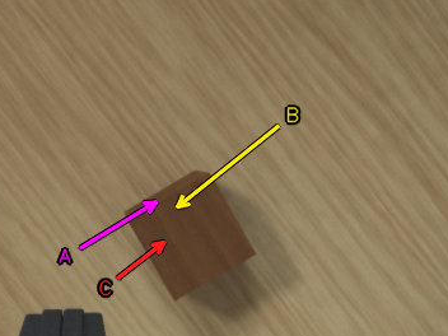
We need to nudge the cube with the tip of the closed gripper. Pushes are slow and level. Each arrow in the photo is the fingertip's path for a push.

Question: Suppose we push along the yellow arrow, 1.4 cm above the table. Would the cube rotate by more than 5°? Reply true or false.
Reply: true

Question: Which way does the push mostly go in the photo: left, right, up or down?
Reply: left

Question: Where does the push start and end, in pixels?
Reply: From [277, 126] to [177, 206]
